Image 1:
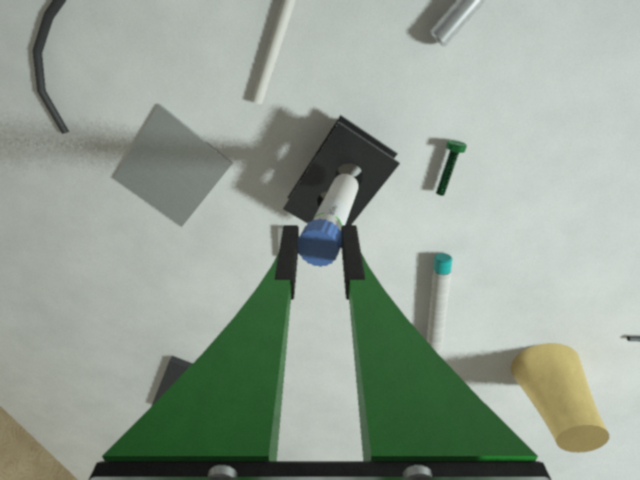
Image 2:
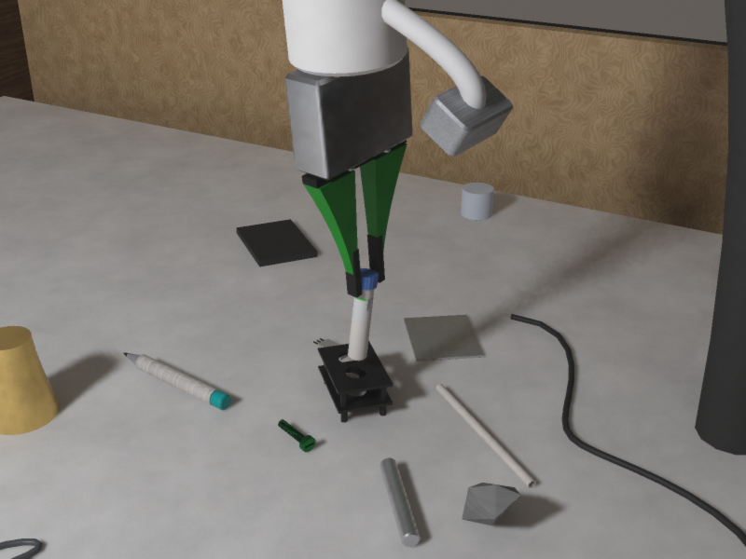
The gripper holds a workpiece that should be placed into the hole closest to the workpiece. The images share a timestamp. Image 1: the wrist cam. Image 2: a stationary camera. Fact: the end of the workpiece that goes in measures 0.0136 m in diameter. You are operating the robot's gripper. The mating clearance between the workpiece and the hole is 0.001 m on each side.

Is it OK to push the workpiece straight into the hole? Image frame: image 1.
No. Tilt the workpiece's rear end 8 degrees to the right, pivoting on its tip. Shift the workpiece 1 mm to the right. Then guide it straight in.
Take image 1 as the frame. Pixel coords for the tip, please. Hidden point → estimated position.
(345,185)
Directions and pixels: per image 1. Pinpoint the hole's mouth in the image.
(348,176)
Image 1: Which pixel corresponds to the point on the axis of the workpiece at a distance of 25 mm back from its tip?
(336,205)
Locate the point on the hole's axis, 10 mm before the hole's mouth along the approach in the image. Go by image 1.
(348,183)
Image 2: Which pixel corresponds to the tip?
(357,356)
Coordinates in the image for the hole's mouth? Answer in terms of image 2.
(356,372)
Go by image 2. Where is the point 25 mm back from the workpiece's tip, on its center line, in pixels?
(360,325)
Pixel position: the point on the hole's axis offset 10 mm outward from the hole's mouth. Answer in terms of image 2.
(355,360)
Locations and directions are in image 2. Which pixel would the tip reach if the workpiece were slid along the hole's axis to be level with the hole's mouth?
(357,371)
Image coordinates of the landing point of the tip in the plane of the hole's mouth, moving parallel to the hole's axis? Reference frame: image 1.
(346,176)
